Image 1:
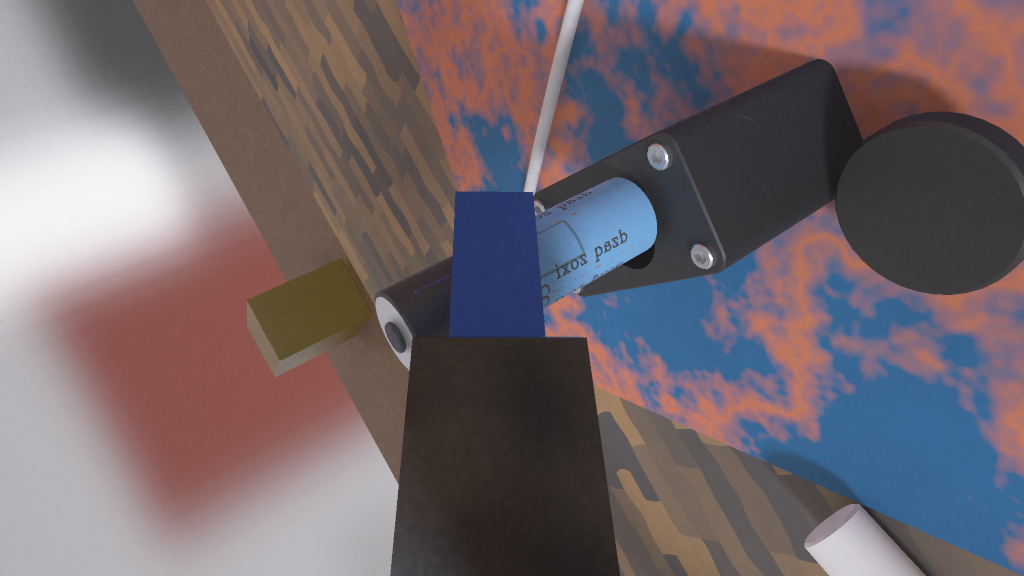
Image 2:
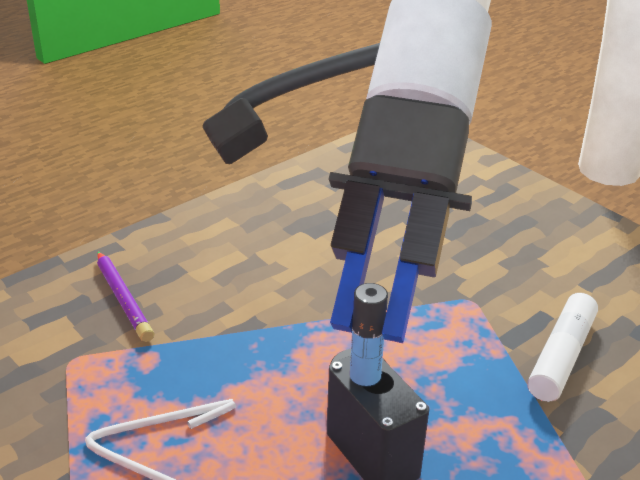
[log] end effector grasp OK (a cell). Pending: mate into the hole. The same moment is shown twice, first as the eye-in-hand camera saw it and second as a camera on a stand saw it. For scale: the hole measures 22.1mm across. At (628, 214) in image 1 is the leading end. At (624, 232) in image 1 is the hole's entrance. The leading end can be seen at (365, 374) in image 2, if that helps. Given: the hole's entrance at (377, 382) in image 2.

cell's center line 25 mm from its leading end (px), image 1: (556, 252)
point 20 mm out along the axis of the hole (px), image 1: (570, 262)
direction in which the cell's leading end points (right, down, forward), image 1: [0.79, -0.42, 0.44]
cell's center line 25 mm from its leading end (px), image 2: (367, 346)
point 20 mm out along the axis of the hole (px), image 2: (379, 359)
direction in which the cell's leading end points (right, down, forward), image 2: [-0.02, 0.81, 0.58]
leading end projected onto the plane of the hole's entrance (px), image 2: (365, 377)
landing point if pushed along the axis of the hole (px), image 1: (634, 211)

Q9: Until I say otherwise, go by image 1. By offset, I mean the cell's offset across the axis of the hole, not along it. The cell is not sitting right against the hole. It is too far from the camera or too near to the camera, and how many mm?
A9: Too near to the camera, by 8.1 mm.

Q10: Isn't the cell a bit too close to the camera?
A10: Yes

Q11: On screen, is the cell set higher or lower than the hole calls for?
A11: higher

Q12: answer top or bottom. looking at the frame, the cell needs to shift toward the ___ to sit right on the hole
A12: bottom
